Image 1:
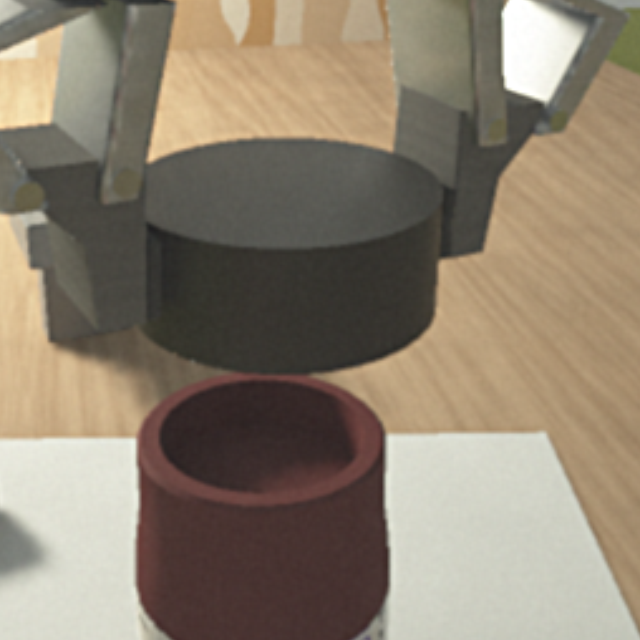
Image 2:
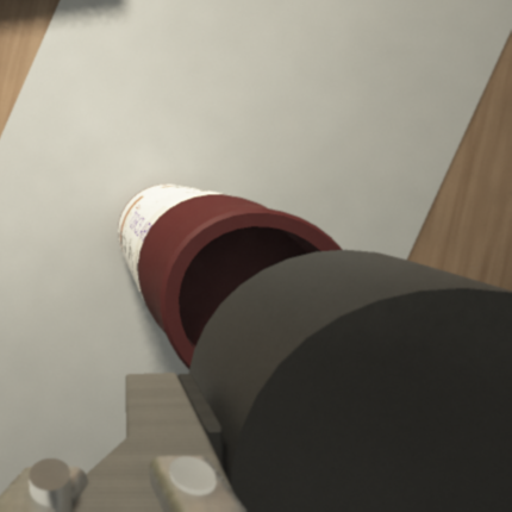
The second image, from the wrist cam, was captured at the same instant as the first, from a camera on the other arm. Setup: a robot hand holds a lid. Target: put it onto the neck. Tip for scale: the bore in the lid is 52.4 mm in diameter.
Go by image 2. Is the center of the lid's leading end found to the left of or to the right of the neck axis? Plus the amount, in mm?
1.5 mm right
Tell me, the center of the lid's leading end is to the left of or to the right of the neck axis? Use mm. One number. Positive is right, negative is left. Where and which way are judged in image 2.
+1.5
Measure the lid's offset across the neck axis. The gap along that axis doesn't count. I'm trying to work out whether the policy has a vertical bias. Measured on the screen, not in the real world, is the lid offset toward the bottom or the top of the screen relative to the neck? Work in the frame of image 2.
Bottom
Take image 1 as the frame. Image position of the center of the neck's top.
(261, 431)
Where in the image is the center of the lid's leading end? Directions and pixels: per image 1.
(282, 299)
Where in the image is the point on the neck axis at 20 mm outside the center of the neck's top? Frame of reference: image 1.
(260, 343)
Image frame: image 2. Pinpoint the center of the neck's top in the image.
(261, 306)
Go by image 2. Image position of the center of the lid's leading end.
(351, 409)
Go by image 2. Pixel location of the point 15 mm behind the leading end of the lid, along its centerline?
(422, 474)
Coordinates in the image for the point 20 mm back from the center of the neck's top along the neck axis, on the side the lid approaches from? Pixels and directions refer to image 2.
(303, 339)
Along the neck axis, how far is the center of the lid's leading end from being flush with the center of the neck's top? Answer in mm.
32.5 mm
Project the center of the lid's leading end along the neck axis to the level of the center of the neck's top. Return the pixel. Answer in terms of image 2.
(268, 334)
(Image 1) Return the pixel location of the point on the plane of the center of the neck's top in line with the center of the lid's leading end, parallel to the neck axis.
(283, 447)
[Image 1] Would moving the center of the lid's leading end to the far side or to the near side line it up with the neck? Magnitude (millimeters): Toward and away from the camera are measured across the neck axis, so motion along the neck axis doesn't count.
5.8 mm to the far side
